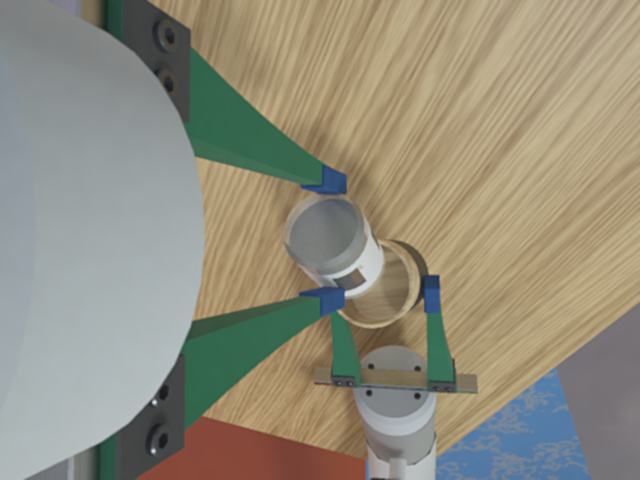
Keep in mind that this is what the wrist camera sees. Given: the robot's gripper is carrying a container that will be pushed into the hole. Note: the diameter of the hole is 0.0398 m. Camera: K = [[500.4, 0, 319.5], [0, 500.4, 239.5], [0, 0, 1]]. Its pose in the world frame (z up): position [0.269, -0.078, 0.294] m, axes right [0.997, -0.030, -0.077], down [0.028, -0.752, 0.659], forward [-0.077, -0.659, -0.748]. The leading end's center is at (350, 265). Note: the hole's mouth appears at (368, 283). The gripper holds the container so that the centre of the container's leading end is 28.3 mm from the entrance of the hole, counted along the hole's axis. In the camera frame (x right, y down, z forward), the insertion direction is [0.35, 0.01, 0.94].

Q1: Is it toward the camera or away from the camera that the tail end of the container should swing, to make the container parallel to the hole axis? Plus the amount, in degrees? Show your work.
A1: Leading end at (350, 265)
30 mm back along its center line: (330, 238)
If it were straight, that would be at (326, 268)
The difference has a component of 7.7 px toward the camera
At about 2.5 px/mm, that's 7.7 / 2.5 = 3.1 mm
Its tail end leans asin(3.1 / 30) = 6° that way, so its leading end points away from the camera
Answer: Away, 6°
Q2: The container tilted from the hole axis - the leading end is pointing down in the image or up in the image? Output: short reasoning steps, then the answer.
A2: Leading end at (350, 265)
30 mm back along its center line: (330, 238)
If it were straight, that would be at (326, 268)
The difference has a component of 28.6 px up in the image
At about 2.65 px/mm, that's 28.6 / 2.65 = 10.8 mm
Its tail end leans asin(10.8 / 30) = 21° that way, so its leading end points down in the image
Answer: Down
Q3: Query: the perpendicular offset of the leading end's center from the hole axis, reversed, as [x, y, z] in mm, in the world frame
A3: [0.8, -7.2, 6.6]
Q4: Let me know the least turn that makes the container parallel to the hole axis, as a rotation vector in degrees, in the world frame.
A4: [21, 4, 5]
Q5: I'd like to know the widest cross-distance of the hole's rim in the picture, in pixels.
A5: 82 px
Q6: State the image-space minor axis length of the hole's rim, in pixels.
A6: 79 px
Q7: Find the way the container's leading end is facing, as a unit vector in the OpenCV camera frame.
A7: [0.31, 0.38, 0.87]
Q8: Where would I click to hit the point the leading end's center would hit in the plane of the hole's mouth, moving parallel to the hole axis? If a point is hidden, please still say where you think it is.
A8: (367, 263)
